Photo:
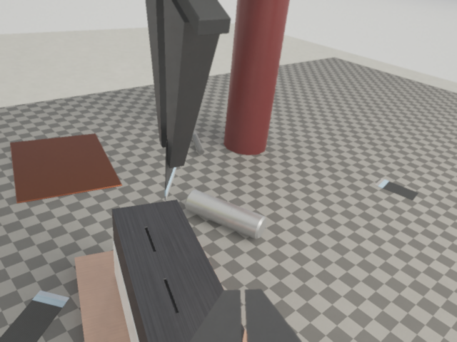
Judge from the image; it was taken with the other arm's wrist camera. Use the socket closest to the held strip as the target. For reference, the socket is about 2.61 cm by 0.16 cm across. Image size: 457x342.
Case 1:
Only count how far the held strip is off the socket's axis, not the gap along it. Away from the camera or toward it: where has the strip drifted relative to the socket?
Away from it
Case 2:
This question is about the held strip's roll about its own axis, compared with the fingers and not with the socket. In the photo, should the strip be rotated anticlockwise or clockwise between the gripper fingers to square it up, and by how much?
It should be rotated 29.9° anticlockwise between the fingers.
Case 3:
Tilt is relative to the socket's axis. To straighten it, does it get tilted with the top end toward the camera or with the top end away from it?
Top away
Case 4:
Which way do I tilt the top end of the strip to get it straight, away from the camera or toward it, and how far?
Away from the camera, 18.2 degrees
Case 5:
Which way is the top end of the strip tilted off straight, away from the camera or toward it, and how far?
Toward the camera, 18.2 degrees
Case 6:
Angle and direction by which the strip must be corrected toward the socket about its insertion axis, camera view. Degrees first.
29.9° counterclockwise
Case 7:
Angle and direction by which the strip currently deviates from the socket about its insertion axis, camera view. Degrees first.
29.9° clockwise
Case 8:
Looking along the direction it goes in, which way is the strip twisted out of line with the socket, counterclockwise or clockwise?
It's twisted 29.9° clockwise out of line.
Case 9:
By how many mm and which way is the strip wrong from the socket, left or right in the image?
12.6 mm right
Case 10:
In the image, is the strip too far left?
No
